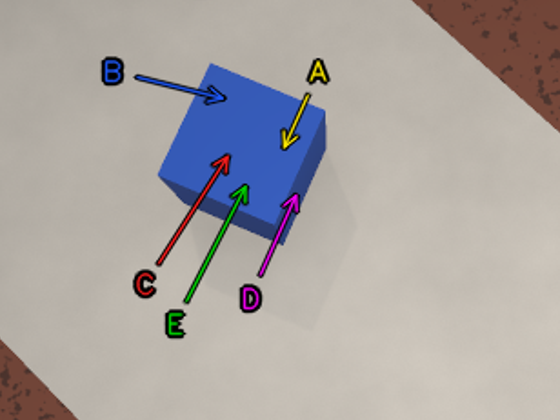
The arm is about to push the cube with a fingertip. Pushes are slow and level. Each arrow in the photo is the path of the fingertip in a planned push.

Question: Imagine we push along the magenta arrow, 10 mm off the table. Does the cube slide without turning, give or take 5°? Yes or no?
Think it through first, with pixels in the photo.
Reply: The push goes from [260, 275] to [296, 195].
In the photo, it goes mostly up.
The center of mass is at [249, 160]. Projected to the push's height, it's at [253, 171].
The push's line passes right of the center of mass.
Pushing up, right of the center of mass, turns it counterclockwise.
Answer: No
